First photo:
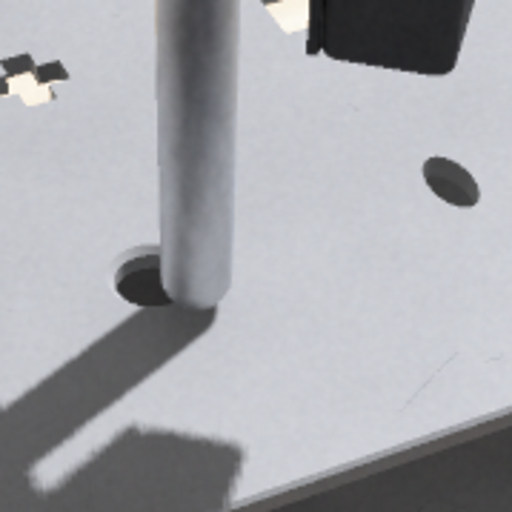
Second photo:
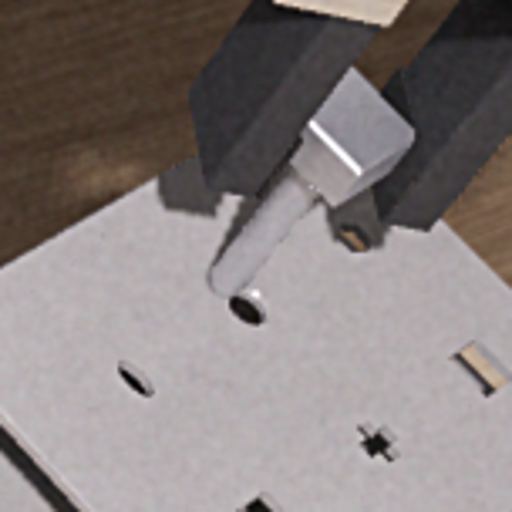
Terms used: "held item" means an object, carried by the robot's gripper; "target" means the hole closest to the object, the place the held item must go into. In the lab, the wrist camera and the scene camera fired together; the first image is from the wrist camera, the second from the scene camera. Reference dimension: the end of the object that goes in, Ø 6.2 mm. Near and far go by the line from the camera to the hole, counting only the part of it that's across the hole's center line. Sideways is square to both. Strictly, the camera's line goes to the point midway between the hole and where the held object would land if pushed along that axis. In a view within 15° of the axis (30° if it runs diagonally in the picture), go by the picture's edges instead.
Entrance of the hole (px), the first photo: (151, 274)
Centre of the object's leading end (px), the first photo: (196, 301)
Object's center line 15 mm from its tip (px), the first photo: (197, 147)
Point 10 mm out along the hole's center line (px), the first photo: (148, 176)
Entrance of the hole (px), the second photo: (248, 306)
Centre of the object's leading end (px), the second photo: (220, 289)
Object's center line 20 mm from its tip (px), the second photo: (276, 216)
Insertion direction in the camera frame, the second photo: [-0.32, 0.63, 0.71]
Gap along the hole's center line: 0.2 mm
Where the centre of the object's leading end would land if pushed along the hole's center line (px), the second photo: (220, 289)
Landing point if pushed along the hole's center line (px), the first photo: (196, 302)

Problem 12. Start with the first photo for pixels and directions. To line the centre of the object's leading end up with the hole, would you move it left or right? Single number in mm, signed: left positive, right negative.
3.9

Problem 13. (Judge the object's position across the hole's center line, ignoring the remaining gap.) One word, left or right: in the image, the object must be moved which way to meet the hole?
left
